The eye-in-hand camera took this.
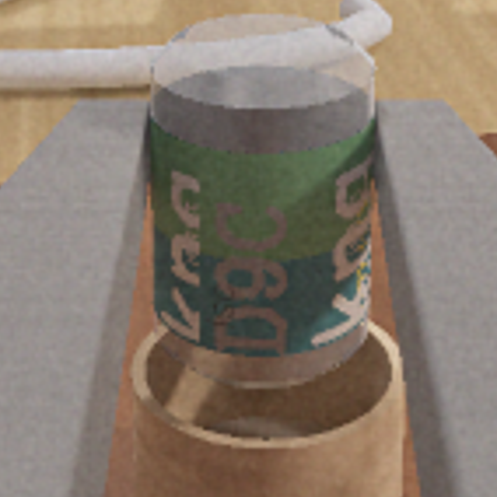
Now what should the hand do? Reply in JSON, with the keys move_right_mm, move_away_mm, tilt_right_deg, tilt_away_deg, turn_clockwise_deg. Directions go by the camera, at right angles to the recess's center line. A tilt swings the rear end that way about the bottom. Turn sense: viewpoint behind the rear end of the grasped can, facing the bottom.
{"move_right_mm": 0.8, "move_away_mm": -0.4, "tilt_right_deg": 0, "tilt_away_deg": 0, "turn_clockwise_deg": 0}

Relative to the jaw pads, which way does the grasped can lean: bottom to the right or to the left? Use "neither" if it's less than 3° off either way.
neither

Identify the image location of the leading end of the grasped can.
x=260, y=339

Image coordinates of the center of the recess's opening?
x=268, y=365

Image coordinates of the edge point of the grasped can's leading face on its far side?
x=261, y=295

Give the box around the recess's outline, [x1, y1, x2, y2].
[145, 301, 392, 439]

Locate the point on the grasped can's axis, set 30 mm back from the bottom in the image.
x=262, y=56

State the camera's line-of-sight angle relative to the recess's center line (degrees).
58°

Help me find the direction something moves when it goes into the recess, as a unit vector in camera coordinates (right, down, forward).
[0.00, 0.96, 0.28]

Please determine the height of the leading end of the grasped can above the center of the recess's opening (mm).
2.7 mm

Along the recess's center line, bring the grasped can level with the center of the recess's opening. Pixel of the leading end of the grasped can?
x=260, y=363

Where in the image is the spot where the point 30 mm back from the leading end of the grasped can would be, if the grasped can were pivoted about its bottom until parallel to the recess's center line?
x=260, y=56
